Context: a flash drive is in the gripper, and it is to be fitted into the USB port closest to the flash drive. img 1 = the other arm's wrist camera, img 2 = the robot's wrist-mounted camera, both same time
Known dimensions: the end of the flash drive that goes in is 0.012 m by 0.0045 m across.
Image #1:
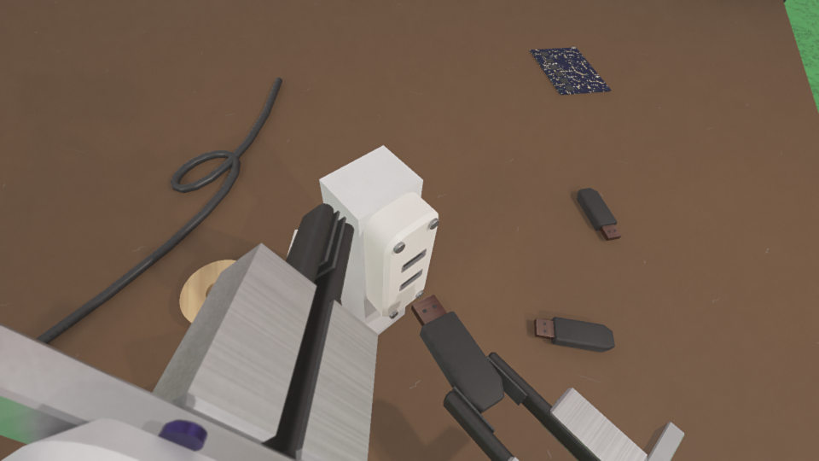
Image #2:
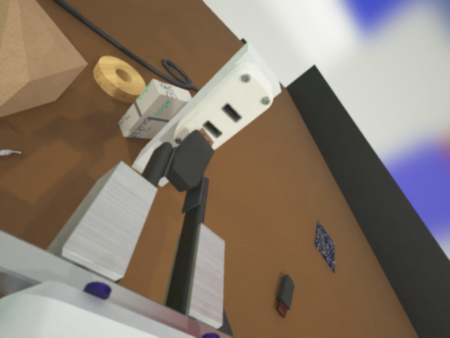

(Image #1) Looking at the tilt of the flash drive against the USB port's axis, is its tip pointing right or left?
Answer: right
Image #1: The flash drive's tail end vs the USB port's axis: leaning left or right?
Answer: left
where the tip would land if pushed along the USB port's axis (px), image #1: (406, 284)
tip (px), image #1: (422, 301)
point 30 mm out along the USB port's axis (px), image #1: (456, 327)
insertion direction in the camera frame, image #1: [-0.66, -0.64, 0.40]
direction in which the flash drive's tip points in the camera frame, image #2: [0.16, -0.49, 0.86]
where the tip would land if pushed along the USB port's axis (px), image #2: (208, 127)
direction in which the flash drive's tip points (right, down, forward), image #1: [-0.50, -0.68, 0.53]
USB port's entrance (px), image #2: (212, 129)
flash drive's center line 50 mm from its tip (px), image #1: (488, 401)
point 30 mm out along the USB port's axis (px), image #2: (205, 156)
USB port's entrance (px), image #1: (411, 280)
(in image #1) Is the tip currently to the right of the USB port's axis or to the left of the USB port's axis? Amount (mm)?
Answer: left, 3.1 mm
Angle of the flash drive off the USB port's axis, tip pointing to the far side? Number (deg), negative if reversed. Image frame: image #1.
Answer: 8
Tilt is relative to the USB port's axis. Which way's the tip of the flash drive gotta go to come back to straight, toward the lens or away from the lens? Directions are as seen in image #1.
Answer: Toward
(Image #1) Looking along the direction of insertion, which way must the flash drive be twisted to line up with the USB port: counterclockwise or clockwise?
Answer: counterclockwise
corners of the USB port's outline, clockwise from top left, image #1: (401, 285), (421, 269), (420, 275), (400, 290)
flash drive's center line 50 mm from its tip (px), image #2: (177, 178)
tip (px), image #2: (205, 136)
